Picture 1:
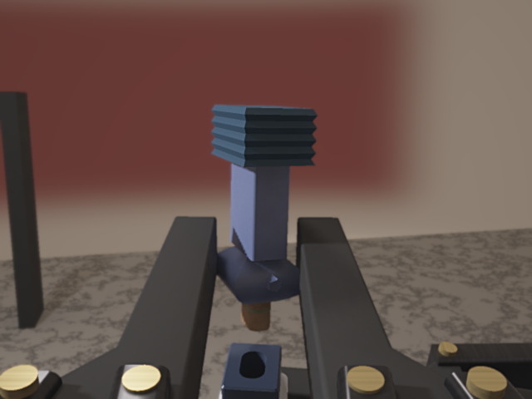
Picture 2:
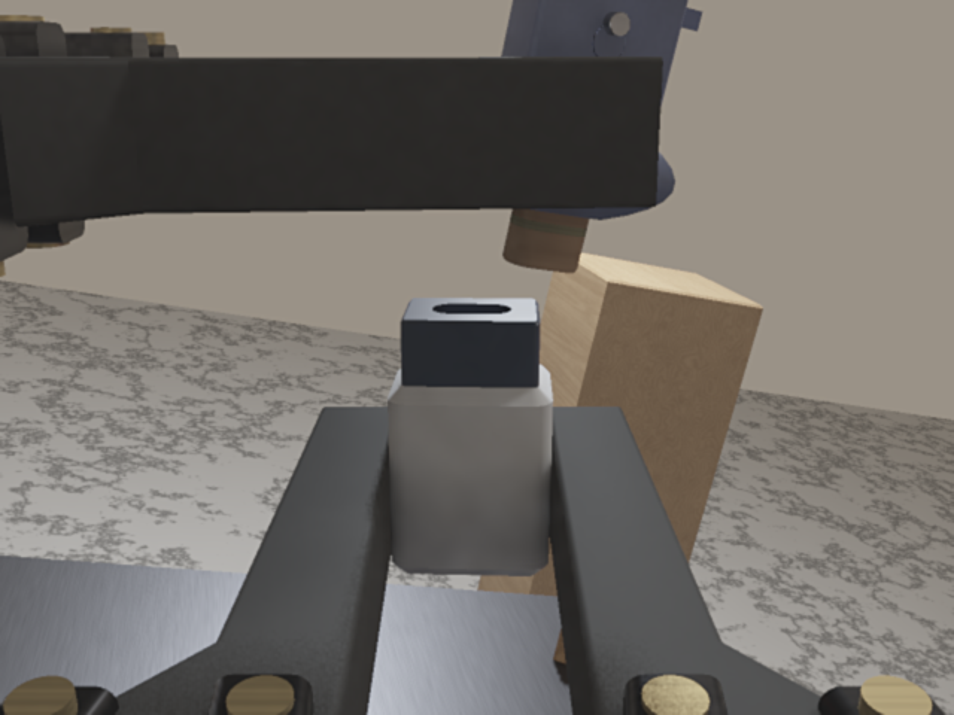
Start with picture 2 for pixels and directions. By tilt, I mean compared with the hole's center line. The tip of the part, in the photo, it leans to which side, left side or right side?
left

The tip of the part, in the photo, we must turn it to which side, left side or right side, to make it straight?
right

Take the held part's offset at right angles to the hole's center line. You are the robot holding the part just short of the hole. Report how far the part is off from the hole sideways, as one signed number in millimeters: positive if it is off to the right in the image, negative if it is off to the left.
+7.4 mm
